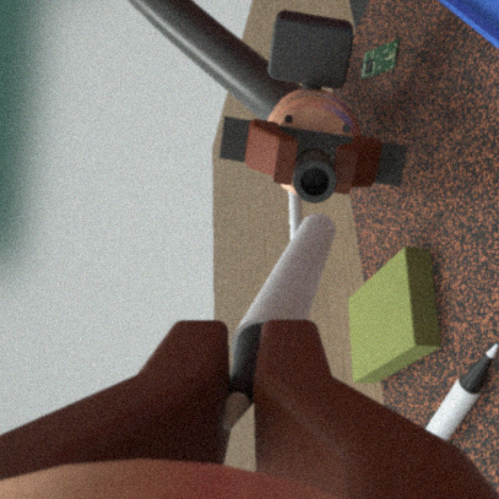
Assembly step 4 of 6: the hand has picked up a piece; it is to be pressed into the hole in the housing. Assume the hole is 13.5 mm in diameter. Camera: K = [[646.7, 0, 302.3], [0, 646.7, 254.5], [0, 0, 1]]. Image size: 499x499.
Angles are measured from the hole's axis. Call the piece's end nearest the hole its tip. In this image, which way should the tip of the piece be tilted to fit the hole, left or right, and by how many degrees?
Left, 7 degrees
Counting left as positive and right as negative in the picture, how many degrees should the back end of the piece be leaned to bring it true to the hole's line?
-7°
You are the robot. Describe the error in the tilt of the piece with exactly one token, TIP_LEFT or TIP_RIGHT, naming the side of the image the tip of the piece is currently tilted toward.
TIP_RIGHT
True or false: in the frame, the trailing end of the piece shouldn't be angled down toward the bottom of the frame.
False
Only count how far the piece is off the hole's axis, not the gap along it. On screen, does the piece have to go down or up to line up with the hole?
Up
